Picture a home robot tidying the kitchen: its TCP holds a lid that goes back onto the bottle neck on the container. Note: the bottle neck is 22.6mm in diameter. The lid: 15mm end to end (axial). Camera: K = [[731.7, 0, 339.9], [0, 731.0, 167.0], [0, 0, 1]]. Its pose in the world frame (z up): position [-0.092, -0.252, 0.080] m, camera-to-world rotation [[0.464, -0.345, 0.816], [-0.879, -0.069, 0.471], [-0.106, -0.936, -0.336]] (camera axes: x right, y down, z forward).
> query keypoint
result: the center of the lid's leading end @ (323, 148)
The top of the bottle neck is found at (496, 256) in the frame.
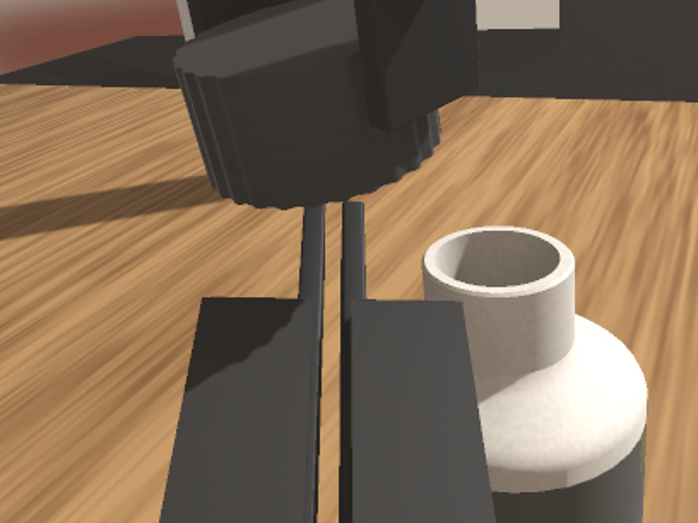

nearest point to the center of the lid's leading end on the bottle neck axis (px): (490, 97)
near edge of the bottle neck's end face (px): (506, 292)
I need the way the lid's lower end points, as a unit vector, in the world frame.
[0.14, -0.02, -0.99]
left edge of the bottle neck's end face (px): (424, 260)
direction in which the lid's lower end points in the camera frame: [0.19, 0.88, 0.44]
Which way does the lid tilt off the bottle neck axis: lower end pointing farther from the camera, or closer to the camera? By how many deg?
farther, 7°
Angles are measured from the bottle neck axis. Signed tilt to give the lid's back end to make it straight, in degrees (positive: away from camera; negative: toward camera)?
+7°
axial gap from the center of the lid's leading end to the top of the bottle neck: 25 mm
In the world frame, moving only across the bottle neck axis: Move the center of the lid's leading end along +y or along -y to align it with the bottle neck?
-y
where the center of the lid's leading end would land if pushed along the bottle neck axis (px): (345, 324)
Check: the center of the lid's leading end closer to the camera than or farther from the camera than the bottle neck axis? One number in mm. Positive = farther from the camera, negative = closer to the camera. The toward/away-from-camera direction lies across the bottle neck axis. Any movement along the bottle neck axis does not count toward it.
-17
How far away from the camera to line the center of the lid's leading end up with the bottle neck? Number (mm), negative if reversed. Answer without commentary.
17
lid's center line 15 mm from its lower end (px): (297, 29)
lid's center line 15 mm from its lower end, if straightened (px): (308, 24)
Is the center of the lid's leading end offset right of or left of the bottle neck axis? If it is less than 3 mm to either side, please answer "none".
left
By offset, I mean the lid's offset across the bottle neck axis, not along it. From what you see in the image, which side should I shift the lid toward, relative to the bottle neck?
The right
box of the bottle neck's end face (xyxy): [424, 226, 571, 292]
